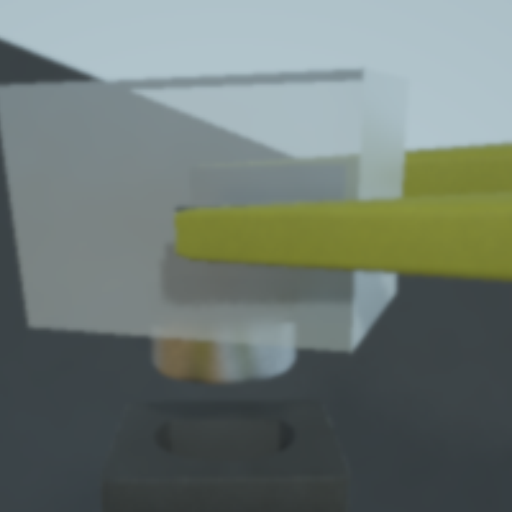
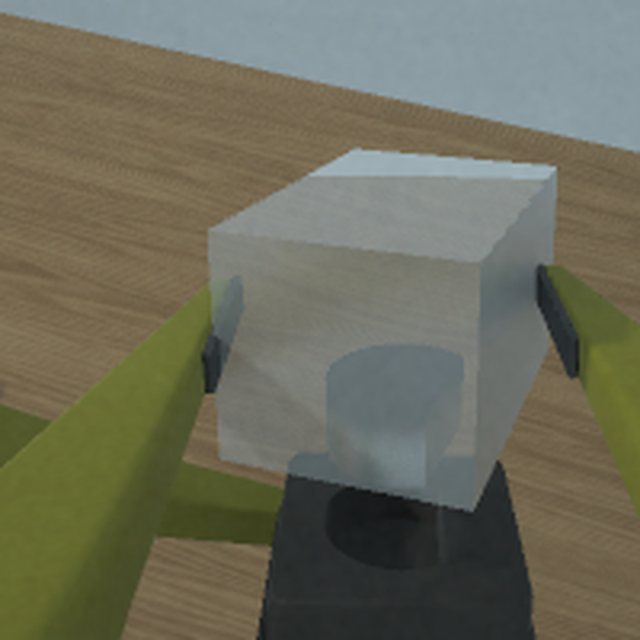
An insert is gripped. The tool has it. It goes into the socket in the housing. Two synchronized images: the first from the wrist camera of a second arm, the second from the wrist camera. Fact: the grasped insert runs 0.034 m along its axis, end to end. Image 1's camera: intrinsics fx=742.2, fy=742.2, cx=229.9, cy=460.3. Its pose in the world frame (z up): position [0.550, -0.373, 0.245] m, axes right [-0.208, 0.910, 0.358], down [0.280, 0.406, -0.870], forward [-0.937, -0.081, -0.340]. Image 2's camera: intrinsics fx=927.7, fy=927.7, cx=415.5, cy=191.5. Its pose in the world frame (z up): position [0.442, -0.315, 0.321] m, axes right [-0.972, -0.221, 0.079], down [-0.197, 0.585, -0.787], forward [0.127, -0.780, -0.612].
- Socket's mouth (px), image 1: (224, 433)
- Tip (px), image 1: (224, 361)
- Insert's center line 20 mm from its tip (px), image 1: (219, 206)
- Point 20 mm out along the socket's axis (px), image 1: (223, 290)
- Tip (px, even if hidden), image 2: (403, 448)
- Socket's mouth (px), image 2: (399, 518)
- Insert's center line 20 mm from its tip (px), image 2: (404, 302)
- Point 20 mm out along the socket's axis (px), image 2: (406, 381)
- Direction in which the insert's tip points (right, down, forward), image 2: [-0.01, 0.96, 0.27]
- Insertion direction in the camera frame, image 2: [-0.05, 0.96, 0.28]
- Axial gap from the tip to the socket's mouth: 10.5 mm
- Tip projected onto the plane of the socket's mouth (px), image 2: (399, 519)
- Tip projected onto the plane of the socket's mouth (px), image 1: (225, 433)

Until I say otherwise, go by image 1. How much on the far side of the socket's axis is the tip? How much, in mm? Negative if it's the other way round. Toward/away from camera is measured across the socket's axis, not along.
0.0

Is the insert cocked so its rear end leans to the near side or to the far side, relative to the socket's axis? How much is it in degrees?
2 degrees to the near side

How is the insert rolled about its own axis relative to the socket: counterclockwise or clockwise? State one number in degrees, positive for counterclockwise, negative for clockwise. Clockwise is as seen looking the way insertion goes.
-21

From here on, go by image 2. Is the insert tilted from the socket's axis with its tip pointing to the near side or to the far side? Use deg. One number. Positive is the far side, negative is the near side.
-1
